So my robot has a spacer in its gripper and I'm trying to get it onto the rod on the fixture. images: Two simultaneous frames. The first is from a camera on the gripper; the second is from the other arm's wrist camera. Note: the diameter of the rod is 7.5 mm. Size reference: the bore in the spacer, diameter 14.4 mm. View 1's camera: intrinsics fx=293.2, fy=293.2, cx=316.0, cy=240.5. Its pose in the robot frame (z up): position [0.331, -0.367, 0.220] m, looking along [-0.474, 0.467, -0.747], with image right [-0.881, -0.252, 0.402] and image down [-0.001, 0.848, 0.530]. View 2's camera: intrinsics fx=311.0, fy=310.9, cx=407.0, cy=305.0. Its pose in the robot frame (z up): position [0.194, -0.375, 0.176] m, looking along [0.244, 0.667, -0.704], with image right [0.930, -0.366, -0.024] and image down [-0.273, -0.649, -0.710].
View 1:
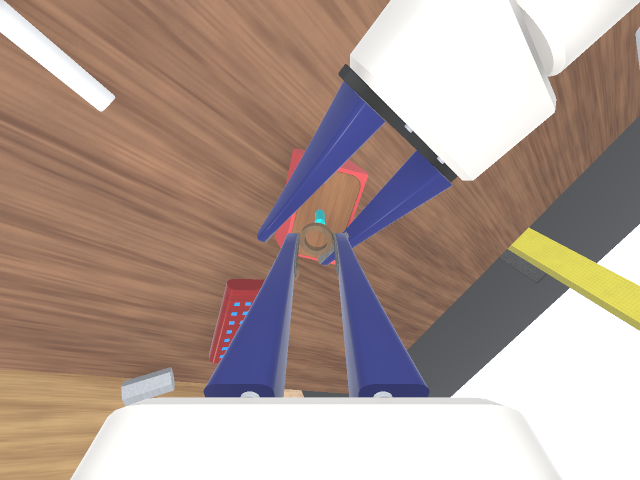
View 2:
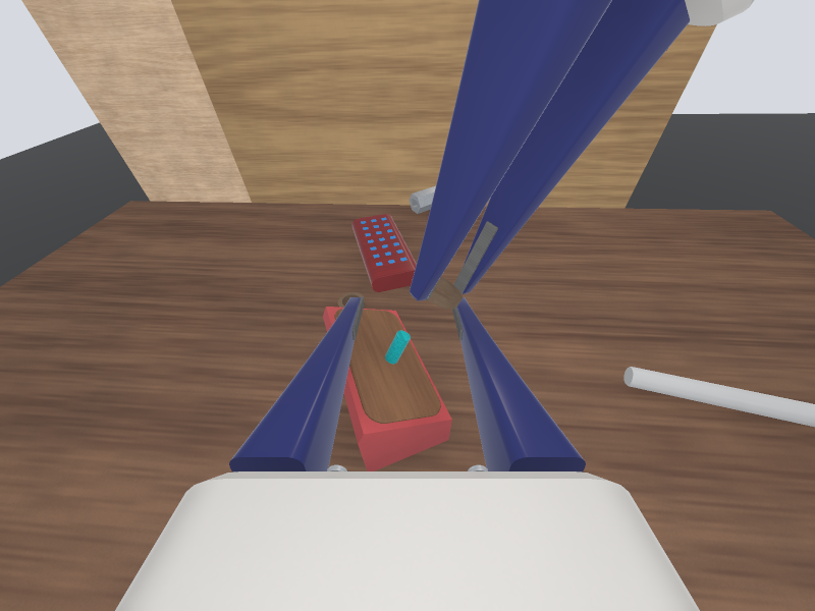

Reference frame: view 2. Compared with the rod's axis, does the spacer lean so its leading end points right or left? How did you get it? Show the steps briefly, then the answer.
Leading end at (436, 294)
10 mm back along its center line: (448, 277)
If it were straight, that would be at (446, 277)
The difference has a component of 1.3 px right
At about 2.27 px/mm, that's 1.3 / 2.27 = 0.6 mm
Its rear end leans asin(0.6 / 10) = 3° that way, so its leading end points left
Answer: left

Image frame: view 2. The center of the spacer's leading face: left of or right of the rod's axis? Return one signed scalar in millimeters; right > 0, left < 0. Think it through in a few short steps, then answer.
Leading end at (436, 294), rod at (403, 335)
Gap along the axis ≈ 30.6 mm
Pushed straight on, it lands at (411, 341)
Its miss has a component of 9.2 px right
Scale that way ≈ 1.96 px/mm
Offset = 9.2 / 1.96 = 4.7 mm
Answer: 4.7
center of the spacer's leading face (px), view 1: (316, 237)
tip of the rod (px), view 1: (319, 223)
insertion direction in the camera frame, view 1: [0.02, -0.48, 0.88]
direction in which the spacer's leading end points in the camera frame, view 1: [0.13, -0.48, 0.87]
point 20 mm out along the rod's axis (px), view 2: (419, 306)
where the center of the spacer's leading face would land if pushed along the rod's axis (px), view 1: (317, 217)
